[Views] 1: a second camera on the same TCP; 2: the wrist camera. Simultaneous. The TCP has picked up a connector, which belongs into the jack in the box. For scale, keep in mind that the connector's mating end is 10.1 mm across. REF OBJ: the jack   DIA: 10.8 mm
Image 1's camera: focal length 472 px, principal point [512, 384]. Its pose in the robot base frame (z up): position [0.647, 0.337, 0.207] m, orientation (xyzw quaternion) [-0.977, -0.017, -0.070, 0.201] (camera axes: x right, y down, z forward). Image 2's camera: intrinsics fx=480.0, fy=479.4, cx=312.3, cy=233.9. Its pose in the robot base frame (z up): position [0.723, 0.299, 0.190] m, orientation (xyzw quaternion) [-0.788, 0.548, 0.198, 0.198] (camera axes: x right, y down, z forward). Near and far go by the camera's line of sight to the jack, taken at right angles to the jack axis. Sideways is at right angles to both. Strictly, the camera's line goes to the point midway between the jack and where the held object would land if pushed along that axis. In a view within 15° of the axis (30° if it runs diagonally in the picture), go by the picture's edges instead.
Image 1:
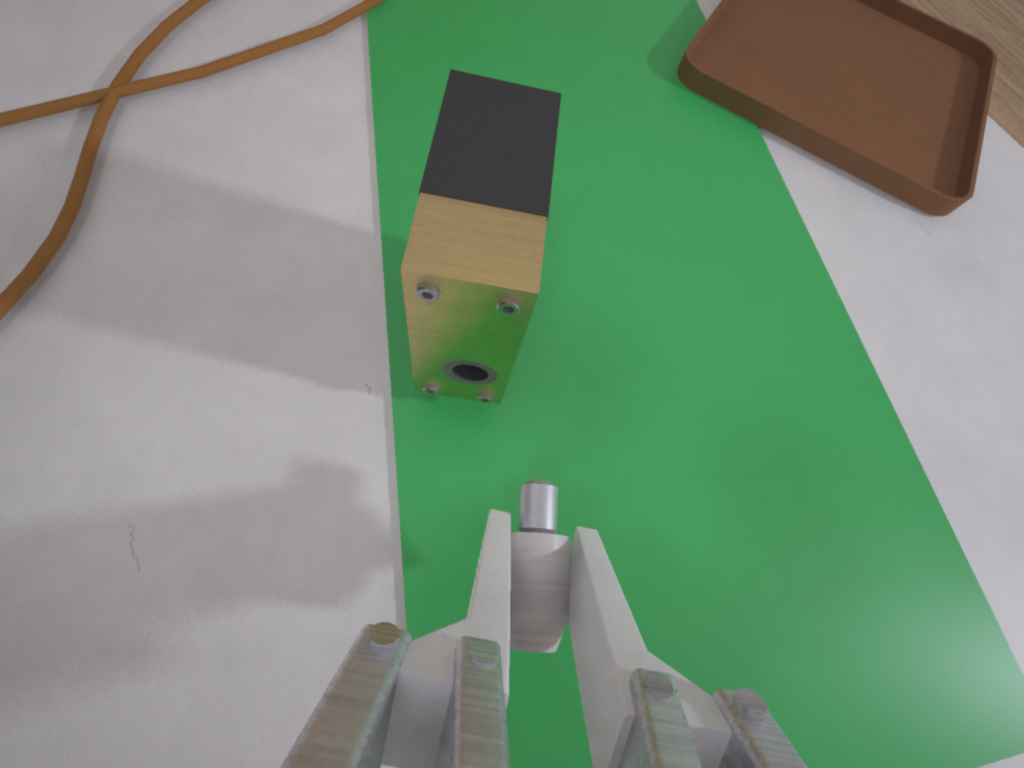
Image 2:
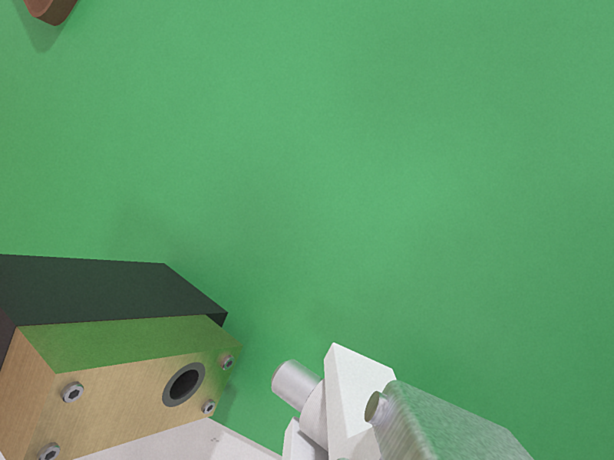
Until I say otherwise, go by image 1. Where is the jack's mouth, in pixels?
[470, 372]
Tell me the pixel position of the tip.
[539, 482]
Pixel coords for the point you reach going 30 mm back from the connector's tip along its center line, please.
[534, 604]
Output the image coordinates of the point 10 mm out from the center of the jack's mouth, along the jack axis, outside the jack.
[464, 404]
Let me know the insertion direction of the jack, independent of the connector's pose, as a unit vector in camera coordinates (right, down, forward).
[0.11, -0.91, 0.41]
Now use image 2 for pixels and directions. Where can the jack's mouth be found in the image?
[184, 384]
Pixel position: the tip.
[280, 373]
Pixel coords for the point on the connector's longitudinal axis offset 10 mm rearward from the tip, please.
[308, 393]
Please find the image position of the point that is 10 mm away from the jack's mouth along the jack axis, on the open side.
[204, 404]
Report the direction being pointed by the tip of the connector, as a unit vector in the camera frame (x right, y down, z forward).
[-0.77, -0.37, 0.52]
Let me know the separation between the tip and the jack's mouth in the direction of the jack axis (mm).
28.5 mm
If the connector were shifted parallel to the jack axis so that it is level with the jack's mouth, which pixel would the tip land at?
[213, 319]
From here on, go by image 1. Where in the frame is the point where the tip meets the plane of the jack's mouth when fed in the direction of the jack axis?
[547, 386]
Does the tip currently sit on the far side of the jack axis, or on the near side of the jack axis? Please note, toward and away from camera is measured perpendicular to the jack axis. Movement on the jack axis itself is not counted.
far side
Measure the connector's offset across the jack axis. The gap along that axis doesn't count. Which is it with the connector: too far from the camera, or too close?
Too far from the camera, 2.3 mm.
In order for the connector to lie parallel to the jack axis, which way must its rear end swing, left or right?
left
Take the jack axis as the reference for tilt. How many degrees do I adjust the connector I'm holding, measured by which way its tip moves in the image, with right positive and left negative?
3°
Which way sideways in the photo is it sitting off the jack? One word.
right
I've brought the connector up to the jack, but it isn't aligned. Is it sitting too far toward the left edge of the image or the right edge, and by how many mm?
The right edge, 22.8 mm
